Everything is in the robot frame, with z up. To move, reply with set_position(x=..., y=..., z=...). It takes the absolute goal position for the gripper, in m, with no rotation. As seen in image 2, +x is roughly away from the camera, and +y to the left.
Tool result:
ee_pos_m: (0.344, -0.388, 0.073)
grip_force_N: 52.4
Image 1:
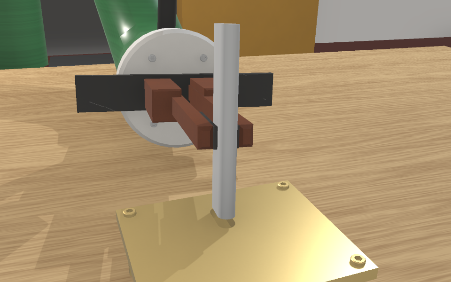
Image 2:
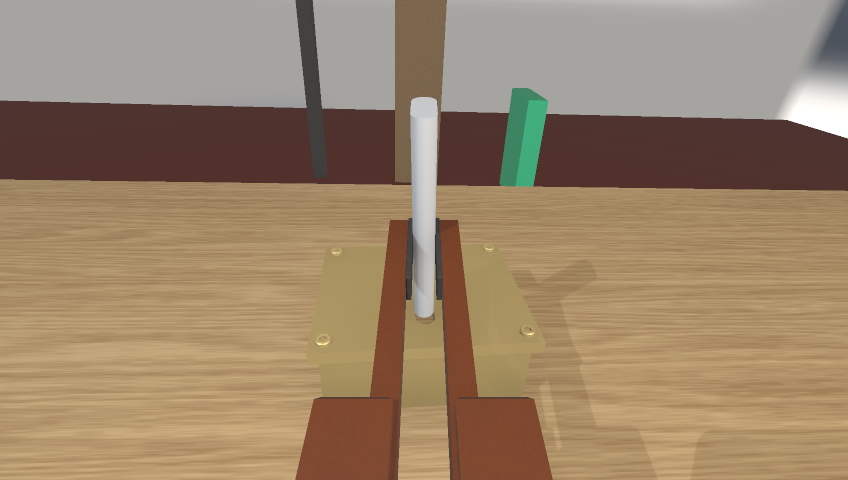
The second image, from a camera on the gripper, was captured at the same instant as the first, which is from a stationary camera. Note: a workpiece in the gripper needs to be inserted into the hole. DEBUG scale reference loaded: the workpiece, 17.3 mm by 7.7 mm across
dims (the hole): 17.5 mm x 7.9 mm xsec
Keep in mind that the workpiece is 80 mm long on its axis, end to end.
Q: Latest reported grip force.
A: 52.4 N

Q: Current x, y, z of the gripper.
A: (0.344, -0.388, 0.073)
